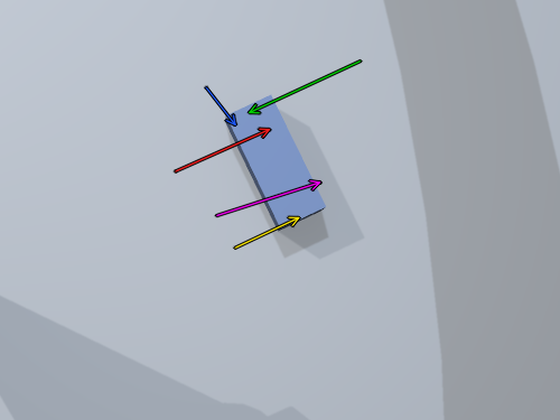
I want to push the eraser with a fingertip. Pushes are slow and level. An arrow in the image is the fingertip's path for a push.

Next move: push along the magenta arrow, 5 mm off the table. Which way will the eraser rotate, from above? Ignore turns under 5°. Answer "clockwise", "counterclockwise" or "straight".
counterclockwise
